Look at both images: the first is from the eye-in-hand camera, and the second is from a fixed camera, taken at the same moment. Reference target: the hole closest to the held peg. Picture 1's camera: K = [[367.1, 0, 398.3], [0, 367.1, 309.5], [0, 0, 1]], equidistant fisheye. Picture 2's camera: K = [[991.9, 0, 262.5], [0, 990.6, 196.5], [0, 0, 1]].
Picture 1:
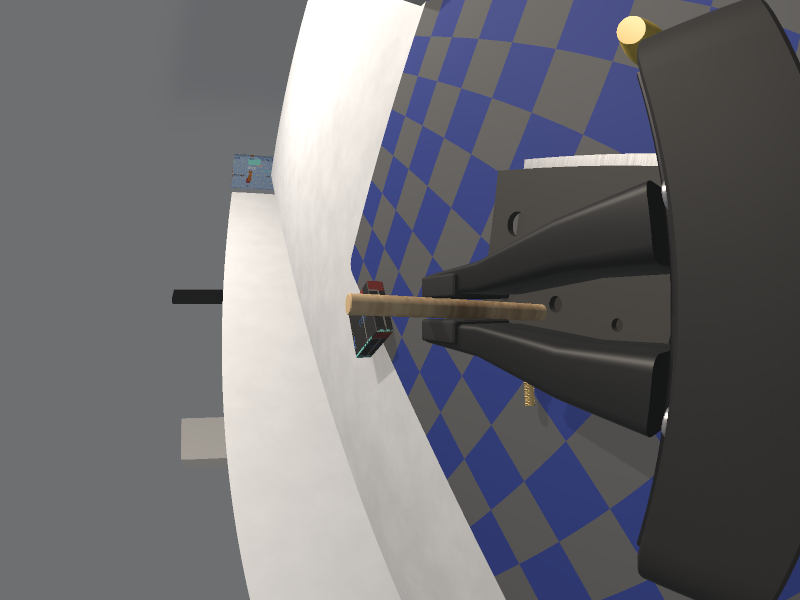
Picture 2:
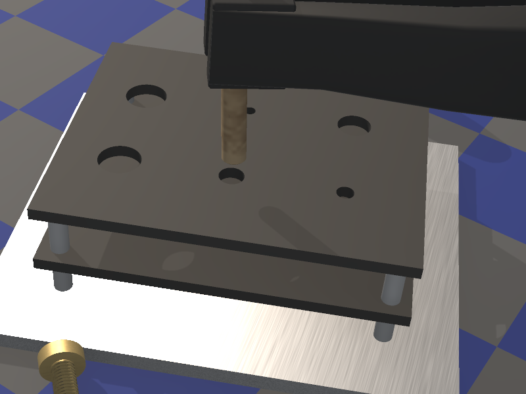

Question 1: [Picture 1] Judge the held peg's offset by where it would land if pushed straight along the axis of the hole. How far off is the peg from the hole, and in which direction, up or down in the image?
3.2 mm down

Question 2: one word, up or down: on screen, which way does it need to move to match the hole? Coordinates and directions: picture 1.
up

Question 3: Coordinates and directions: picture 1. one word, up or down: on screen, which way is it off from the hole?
down

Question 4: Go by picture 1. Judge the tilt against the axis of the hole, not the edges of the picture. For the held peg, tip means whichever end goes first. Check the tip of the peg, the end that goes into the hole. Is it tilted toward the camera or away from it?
Toward the camera

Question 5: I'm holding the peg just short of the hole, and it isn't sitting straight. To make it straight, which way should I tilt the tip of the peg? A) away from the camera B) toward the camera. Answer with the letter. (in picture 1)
A

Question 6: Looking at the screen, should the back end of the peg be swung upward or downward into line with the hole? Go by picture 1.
downward
